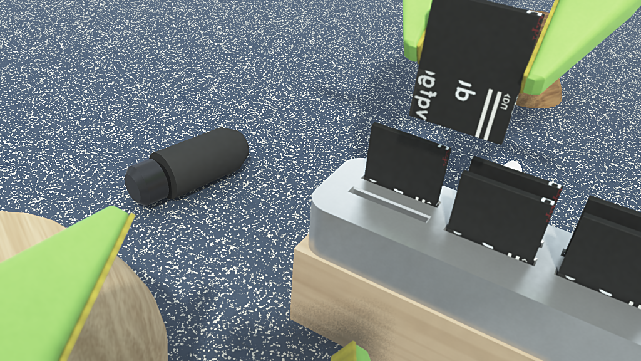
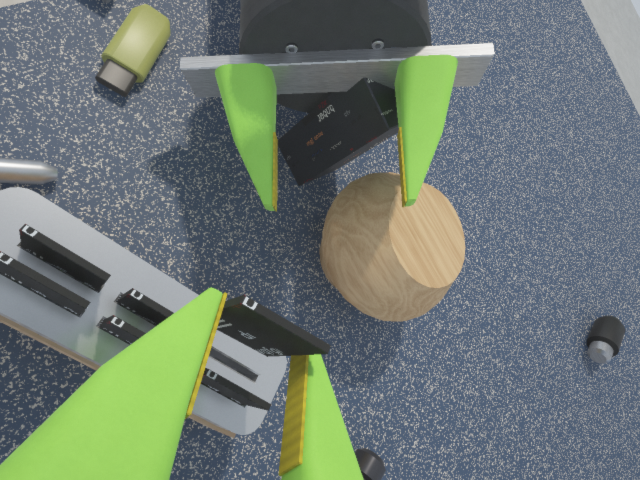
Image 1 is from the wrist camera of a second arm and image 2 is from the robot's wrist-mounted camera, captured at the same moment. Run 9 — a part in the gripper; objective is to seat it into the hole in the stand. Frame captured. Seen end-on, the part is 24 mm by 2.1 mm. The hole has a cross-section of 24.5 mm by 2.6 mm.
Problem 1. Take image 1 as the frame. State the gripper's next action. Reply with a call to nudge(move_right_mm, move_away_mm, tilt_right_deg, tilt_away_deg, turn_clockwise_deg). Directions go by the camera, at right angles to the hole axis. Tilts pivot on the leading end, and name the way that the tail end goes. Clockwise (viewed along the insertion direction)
nudge(-13.1, 5.7, -1, 1, 3)
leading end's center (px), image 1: (454, 128)
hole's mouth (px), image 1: (388, 203)
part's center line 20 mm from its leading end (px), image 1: (474, 53)
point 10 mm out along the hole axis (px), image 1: (393, 176)
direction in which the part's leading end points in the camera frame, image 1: [-0.08, 0.80, 0.60]
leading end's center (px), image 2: (233, 334)
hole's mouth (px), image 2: (229, 362)
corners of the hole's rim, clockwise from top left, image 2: (202, 342), (259, 375), (255, 382), (198, 348)
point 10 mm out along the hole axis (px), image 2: (240, 363)
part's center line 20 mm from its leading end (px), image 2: (264, 329)
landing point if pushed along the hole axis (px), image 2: (198, 337)
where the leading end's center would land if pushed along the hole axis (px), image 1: (431, 225)
